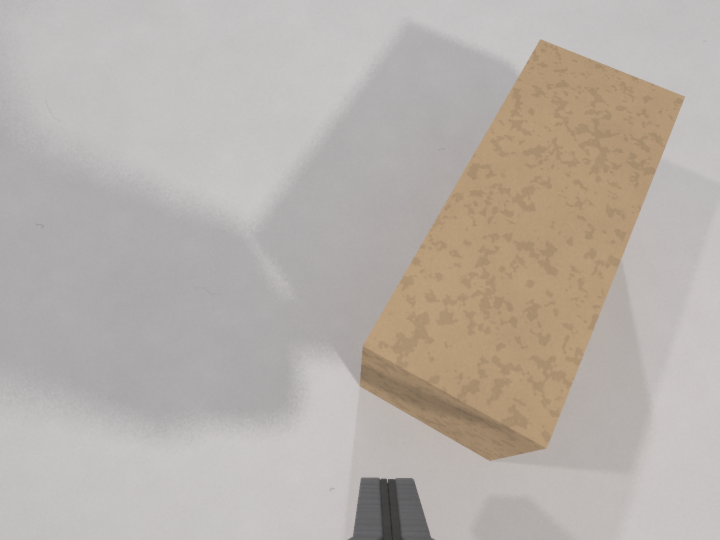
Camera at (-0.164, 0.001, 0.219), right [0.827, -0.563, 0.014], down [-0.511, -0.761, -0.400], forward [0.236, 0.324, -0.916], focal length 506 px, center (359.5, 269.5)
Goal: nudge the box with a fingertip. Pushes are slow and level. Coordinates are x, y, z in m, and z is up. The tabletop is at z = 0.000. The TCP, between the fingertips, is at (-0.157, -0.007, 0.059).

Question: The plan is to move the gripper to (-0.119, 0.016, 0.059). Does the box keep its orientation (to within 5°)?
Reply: Yes.

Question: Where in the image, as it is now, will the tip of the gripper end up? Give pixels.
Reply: (440, 363)

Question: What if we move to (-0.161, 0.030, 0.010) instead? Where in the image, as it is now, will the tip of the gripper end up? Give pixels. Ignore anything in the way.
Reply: (316, 419)

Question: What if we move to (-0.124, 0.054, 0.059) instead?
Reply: (361, 280)

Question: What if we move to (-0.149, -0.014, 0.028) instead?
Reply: (410, 504)

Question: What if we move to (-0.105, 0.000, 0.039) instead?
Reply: (491, 391)

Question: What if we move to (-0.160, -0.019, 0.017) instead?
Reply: (392, 535)

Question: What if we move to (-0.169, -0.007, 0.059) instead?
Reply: (351, 529)

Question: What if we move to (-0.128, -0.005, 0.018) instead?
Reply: (438, 448)
